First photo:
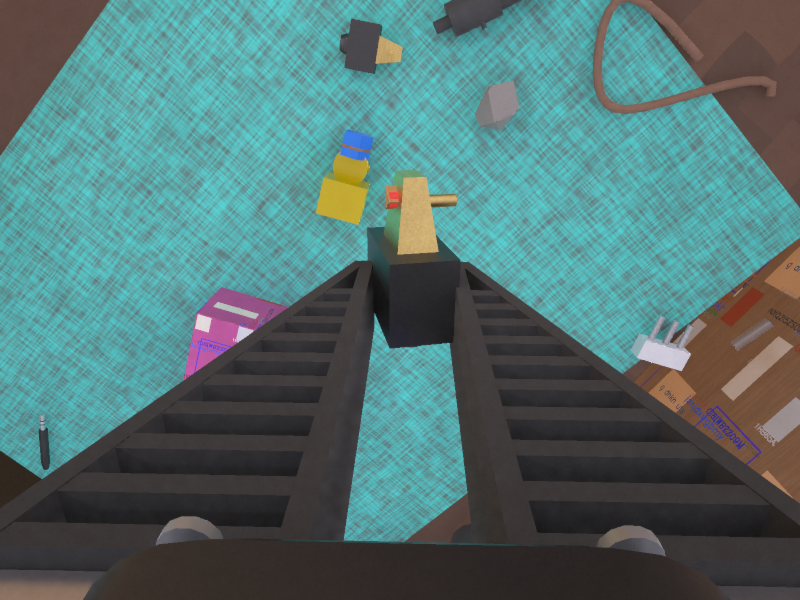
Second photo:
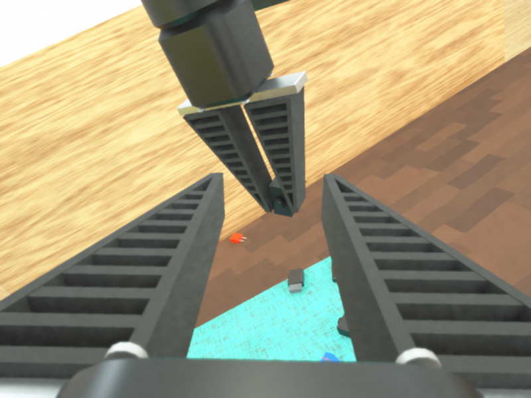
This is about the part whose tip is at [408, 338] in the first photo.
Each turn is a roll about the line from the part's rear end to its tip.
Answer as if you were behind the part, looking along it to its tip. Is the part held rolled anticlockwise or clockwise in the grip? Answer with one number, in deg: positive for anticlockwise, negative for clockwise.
13

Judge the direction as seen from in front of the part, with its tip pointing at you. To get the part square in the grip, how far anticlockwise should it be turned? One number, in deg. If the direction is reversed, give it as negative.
13

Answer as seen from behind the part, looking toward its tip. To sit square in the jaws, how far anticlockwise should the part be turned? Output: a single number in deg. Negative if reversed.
-13
